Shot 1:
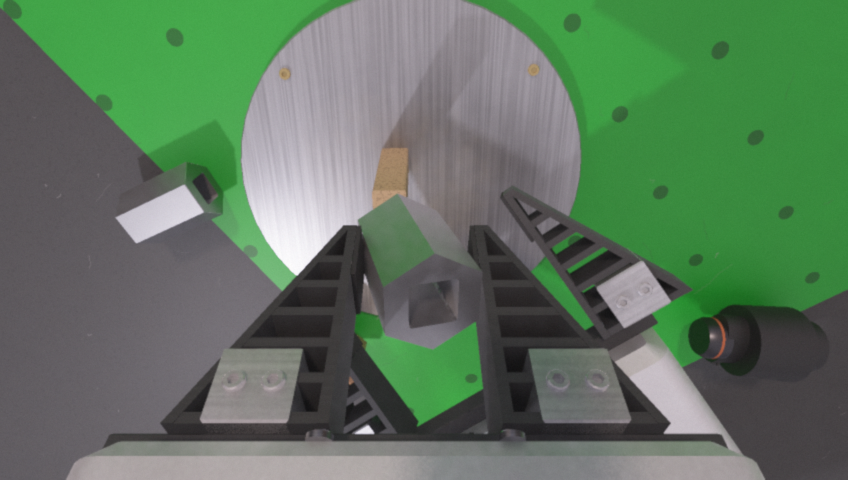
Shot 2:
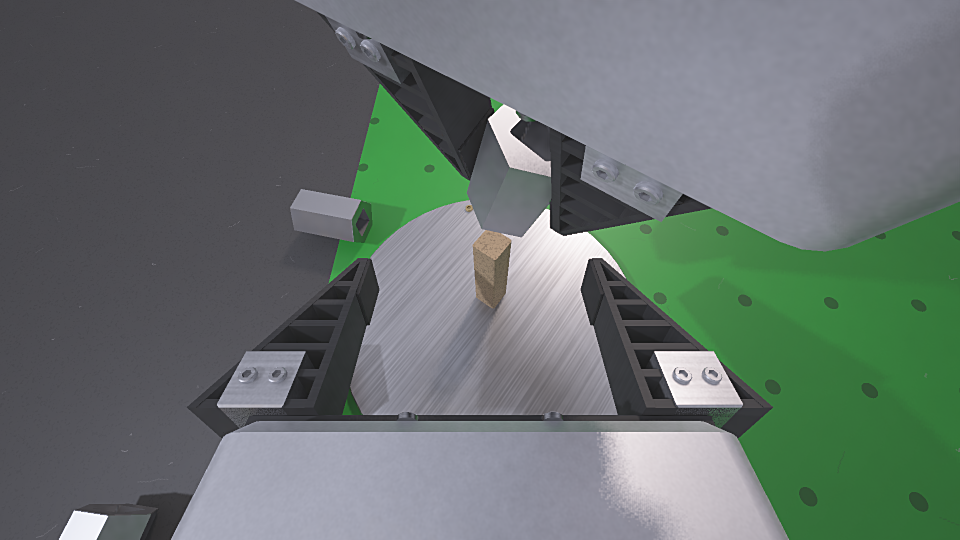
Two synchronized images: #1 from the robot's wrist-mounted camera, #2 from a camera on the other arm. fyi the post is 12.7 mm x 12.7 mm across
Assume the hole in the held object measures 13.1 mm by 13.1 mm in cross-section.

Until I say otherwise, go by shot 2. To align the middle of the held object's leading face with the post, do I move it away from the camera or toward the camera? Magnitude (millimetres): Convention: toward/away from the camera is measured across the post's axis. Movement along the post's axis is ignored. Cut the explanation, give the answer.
Away, 0.5 mm

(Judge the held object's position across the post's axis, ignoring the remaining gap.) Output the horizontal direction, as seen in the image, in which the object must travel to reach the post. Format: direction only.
left

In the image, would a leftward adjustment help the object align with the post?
Yes

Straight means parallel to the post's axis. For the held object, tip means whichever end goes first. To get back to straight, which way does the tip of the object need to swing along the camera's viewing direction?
Toward the camera

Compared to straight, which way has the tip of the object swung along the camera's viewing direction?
Away from the camera

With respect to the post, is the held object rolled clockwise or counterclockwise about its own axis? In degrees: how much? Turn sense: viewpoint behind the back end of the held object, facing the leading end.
Clockwise, 1 deg
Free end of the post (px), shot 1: [389, 206]
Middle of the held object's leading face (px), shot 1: [398, 235]
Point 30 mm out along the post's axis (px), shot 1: [385, 242]
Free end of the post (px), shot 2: [492, 242]
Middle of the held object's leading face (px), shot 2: [505, 202]
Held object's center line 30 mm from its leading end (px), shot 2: [531, 153]
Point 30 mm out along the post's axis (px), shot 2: [493, 199]
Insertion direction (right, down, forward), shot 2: [0.02, 0.47, 0.88]
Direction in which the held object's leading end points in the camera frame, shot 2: [-0.18, 0.30, 0.94]
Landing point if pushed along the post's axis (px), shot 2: [502, 244]
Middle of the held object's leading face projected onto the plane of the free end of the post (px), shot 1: [400, 200]

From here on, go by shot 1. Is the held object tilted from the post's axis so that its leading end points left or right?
Left
